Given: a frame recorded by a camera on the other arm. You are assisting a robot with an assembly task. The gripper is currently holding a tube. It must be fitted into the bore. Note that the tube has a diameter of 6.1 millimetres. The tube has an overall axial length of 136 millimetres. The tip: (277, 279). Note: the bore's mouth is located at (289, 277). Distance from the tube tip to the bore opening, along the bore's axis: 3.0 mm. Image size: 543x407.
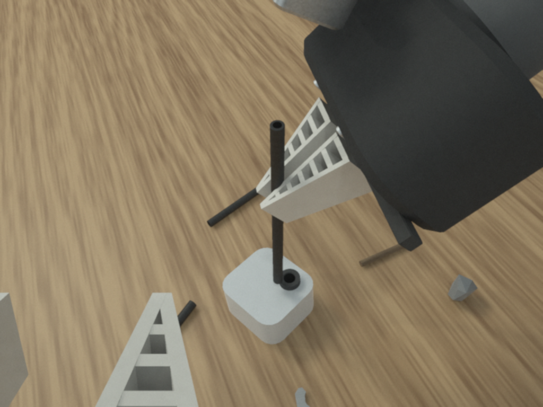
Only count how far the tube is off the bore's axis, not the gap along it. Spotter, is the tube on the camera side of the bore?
Yes

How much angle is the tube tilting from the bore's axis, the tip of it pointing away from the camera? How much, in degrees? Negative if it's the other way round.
+7.3

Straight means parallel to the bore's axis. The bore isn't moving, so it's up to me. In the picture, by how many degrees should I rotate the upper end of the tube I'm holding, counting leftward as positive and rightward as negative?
3.3°

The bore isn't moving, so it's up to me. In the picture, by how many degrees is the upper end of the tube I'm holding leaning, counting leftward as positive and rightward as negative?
-3.3°

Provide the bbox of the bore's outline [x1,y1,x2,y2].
[283, 272, 295, 282]

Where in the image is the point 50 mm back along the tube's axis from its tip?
(277, 238)

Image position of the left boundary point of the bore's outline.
(283, 278)

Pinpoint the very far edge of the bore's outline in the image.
(288, 272)

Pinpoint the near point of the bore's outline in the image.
(290, 282)

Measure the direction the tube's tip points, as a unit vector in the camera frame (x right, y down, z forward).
[0.01, 0.59, 0.81]

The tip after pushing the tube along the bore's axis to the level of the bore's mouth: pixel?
(278, 282)

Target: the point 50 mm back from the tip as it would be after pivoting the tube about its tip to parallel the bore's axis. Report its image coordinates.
(271, 229)

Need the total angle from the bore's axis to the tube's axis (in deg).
8.0°
